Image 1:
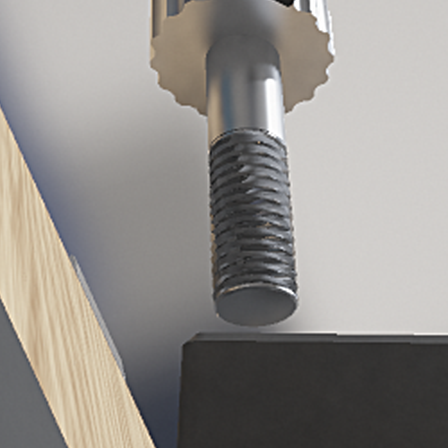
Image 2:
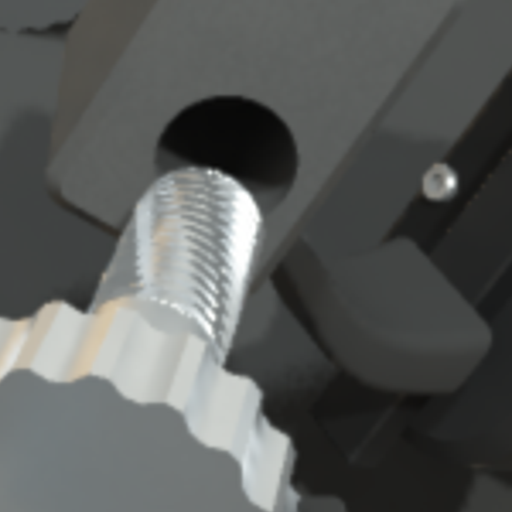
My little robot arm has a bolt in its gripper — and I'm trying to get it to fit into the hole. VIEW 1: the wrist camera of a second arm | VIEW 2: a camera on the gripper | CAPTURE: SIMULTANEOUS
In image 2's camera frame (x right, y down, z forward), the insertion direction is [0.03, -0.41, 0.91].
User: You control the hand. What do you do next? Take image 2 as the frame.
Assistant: Swing the bolt's rear end 10° right, pivoting on its leading end. Move the bolt 0.27 cm right and 0.33 cm to the near side. Then guide it straight in.

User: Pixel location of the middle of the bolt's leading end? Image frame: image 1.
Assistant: (256, 308)

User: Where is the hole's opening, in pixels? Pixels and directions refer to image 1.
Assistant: (286, 353)

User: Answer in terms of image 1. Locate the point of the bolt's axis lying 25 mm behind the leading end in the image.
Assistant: (248, 159)

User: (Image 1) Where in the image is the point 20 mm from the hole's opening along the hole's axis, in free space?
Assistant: (290, 216)

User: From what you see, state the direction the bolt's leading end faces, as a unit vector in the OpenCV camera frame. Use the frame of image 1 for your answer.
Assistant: [0.09, 0.90, -0.42]

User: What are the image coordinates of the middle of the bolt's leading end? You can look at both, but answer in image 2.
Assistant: (200, 225)

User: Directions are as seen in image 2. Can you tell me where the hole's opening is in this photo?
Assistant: (226, 162)

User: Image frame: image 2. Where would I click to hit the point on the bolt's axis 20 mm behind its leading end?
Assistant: (159, 327)

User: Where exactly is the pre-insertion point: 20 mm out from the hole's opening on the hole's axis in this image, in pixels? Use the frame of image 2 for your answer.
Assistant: (233, 256)

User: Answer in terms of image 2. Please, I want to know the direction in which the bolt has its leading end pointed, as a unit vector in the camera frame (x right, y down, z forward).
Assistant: [0.21, -0.40, 0.89]

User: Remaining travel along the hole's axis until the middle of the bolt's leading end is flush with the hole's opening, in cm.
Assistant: 0.64 cm

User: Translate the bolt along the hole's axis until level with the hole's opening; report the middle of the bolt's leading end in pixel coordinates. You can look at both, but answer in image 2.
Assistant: (198, 196)

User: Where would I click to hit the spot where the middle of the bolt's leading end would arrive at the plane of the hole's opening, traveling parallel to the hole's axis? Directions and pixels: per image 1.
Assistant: (254, 353)

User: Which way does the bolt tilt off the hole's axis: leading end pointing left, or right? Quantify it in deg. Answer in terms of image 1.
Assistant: 5° right

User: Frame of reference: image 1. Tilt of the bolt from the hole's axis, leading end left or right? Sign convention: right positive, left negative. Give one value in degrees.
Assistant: 5
